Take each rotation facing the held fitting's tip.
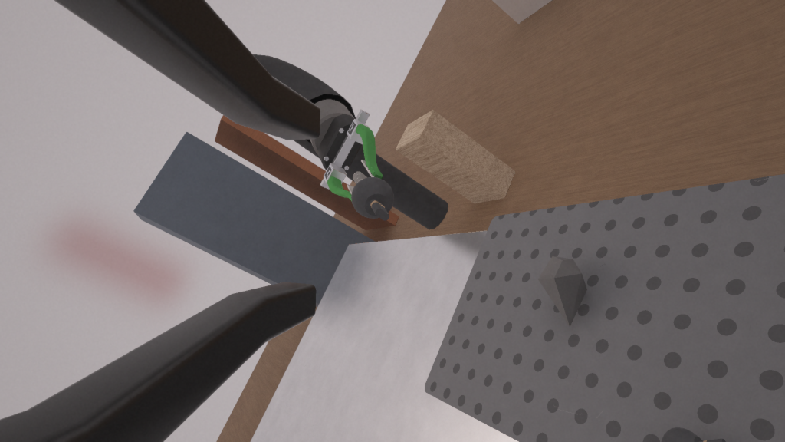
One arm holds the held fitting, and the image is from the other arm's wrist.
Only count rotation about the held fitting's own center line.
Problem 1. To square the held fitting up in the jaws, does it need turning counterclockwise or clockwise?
counterclockwise
